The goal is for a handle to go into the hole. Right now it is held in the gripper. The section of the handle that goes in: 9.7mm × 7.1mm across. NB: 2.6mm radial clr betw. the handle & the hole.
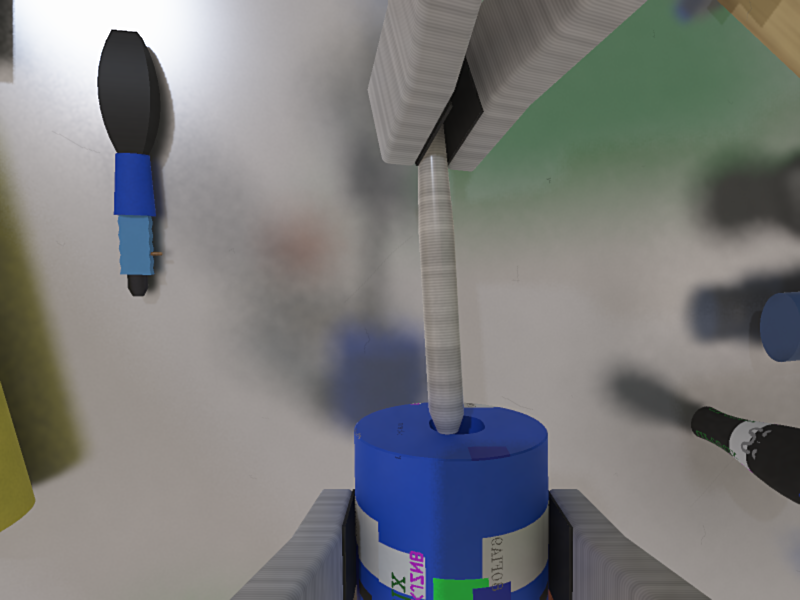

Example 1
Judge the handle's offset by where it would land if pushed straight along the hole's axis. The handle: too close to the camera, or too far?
Too close
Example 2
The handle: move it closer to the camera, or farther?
Farther
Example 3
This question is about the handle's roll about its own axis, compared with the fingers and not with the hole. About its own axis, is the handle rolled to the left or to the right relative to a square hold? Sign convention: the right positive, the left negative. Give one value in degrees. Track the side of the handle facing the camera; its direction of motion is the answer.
-18
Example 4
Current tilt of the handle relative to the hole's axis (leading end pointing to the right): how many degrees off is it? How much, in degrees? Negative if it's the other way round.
3
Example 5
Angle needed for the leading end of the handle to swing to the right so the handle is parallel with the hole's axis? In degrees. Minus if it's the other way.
-3
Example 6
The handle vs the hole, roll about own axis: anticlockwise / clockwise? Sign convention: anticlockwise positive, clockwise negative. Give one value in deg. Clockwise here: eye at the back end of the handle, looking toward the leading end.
6
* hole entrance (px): [456, 424]
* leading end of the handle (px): [447, 430]
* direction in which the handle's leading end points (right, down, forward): [0.06, 1.00, 0.03]
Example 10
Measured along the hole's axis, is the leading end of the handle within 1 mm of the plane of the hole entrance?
yes
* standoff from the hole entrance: 0.3 mm
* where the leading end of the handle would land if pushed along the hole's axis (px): [447, 431]
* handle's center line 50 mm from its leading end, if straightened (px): [445, 196]
